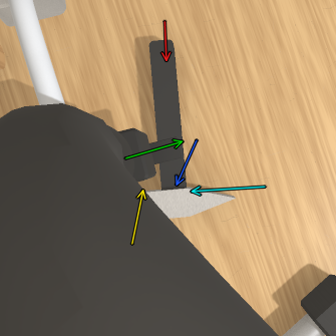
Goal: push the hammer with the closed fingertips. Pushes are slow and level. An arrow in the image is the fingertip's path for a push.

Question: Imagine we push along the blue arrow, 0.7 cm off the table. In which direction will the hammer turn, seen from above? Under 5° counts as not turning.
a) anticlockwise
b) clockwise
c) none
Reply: a
